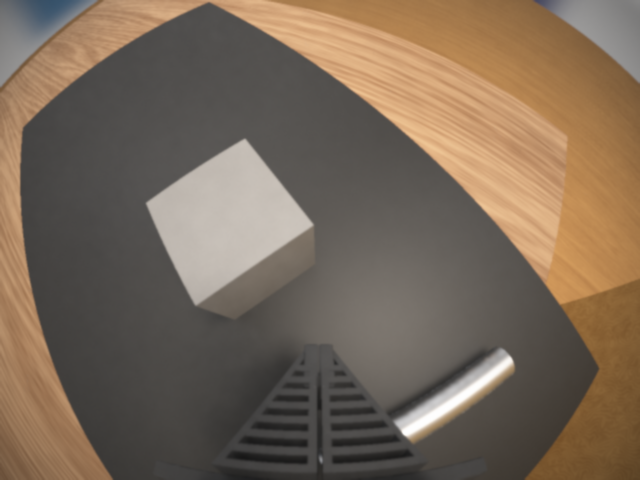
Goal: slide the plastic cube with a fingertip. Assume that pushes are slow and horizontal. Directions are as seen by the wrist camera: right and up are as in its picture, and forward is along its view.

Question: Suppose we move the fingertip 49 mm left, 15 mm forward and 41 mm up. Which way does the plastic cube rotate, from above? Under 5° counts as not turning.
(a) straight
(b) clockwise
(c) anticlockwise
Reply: b

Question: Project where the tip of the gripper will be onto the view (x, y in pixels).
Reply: (211, 255)

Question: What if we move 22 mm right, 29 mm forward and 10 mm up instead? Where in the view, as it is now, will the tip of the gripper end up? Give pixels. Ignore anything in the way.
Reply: (362, 317)

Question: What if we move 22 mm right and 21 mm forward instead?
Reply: (365, 340)
